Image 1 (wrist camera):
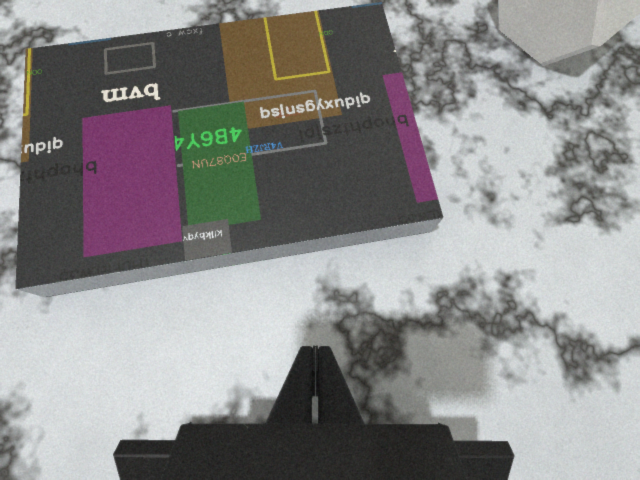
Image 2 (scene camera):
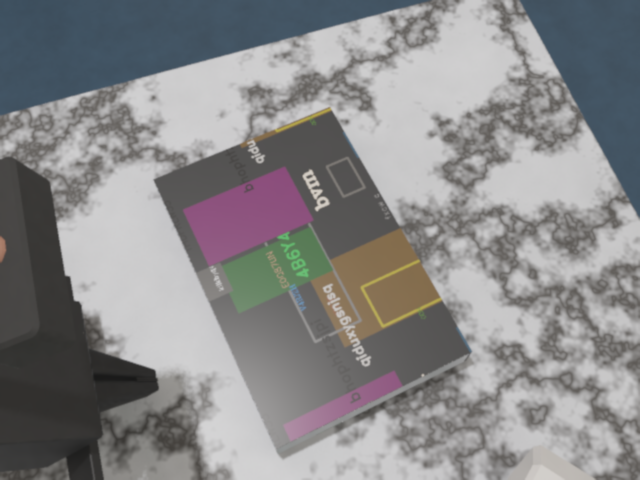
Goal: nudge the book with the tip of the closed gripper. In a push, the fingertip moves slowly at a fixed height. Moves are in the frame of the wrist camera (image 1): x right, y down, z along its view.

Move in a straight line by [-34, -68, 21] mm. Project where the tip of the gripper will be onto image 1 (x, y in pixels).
[243, 201]

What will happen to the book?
It slides along with almost no turn.
